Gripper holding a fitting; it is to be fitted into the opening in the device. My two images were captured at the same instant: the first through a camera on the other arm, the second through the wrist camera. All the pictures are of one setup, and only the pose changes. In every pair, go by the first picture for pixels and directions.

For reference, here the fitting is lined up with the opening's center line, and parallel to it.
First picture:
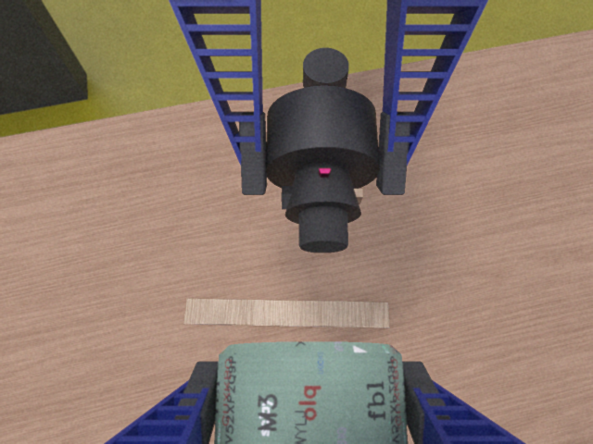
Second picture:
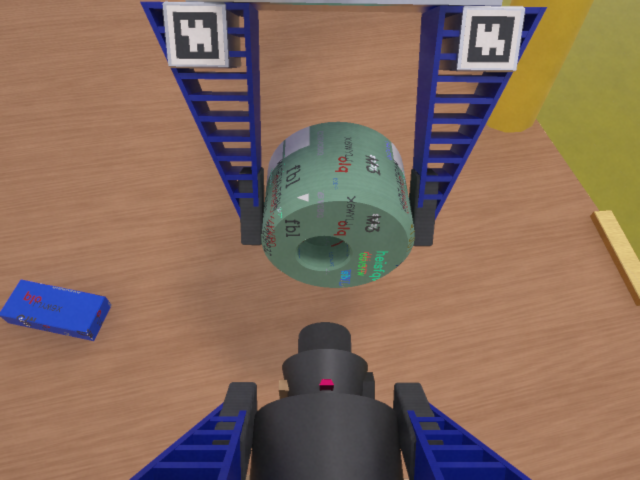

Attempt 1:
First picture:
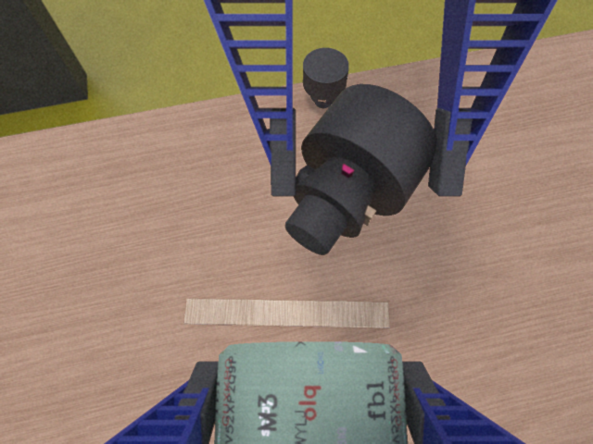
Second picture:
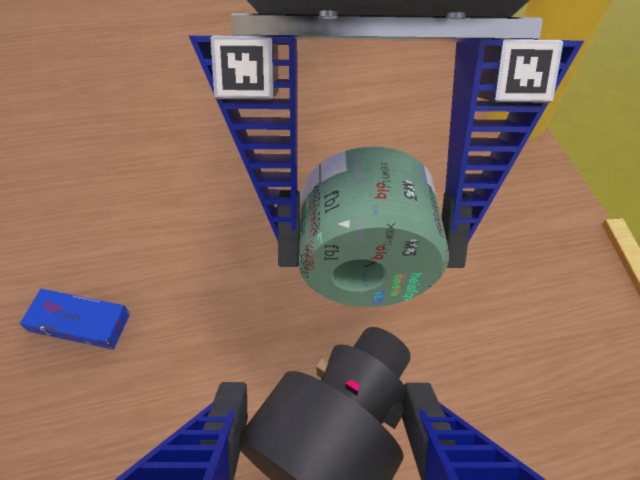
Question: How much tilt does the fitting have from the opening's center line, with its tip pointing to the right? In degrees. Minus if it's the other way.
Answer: -34
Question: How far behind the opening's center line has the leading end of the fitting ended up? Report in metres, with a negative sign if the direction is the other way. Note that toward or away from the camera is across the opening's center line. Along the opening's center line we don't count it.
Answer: -0.009
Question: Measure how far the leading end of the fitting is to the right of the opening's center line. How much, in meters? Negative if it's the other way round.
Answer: -0.005
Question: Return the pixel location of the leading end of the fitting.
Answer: (305, 239)

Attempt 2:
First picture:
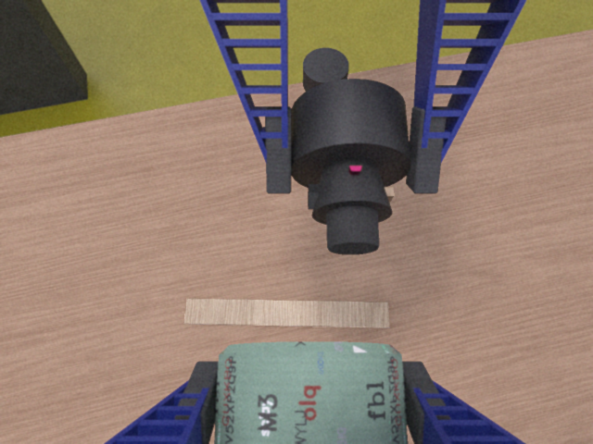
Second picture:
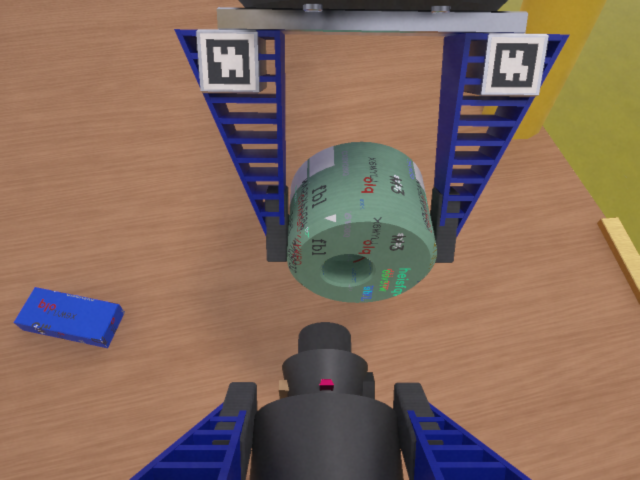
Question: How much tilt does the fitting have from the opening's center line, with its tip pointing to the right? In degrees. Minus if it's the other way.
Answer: 0
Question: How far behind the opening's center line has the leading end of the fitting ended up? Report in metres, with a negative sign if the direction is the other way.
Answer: -0.006
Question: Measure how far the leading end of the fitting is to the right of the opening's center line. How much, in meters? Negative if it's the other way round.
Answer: 0.009
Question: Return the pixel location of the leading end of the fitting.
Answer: (353, 248)

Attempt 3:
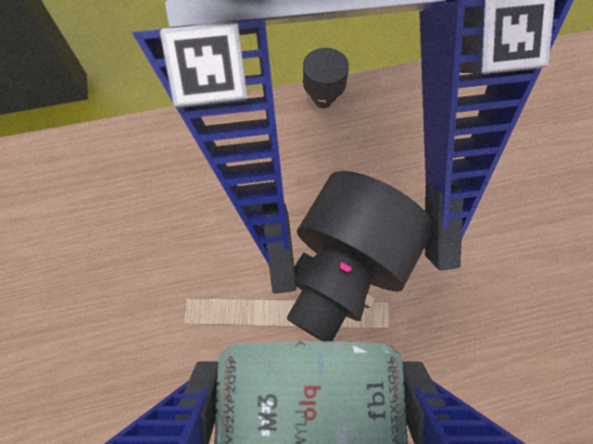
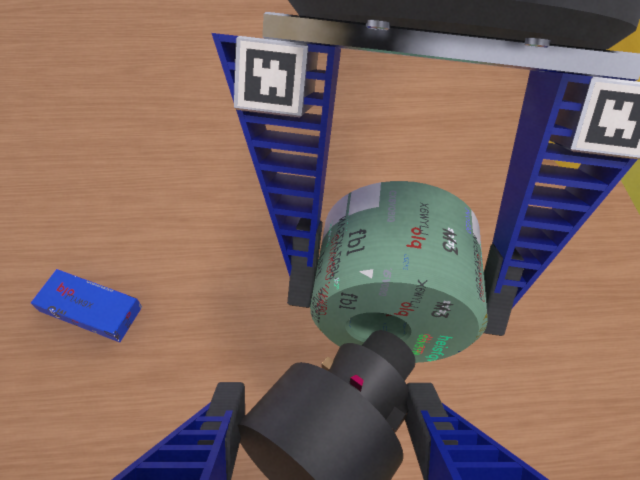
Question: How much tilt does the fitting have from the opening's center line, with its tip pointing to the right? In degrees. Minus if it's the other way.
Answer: -30
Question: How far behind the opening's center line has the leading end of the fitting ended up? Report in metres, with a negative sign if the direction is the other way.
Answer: 0.002
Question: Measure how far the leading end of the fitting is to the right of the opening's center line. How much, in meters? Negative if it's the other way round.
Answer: -0.005
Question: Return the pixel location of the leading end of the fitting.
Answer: (307, 332)
